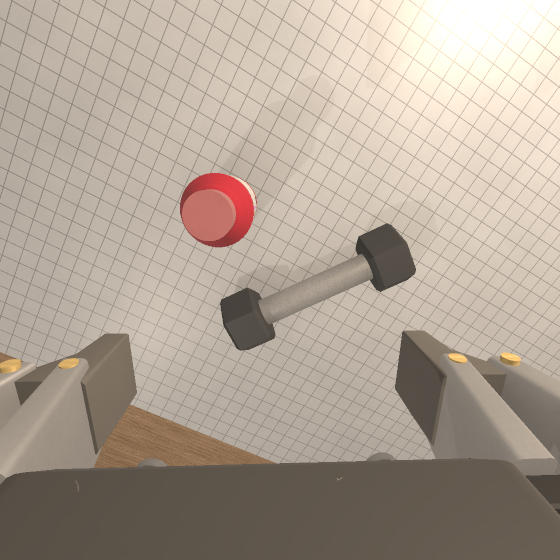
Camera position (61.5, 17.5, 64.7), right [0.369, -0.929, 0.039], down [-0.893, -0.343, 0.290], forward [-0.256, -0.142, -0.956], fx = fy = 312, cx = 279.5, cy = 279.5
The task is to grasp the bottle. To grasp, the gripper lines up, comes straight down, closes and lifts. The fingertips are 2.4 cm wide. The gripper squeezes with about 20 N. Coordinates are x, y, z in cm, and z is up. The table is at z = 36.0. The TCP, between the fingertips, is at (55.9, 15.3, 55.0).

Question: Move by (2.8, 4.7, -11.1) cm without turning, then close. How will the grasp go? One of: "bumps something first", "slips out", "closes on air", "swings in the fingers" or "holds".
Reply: holds

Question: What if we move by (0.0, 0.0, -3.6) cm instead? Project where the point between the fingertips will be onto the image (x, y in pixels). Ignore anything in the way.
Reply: (267, 321)

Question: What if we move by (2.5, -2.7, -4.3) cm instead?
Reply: (338, 288)

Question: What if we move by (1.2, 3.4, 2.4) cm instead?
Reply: (159, 335)

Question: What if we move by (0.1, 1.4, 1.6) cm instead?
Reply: (225, 373)
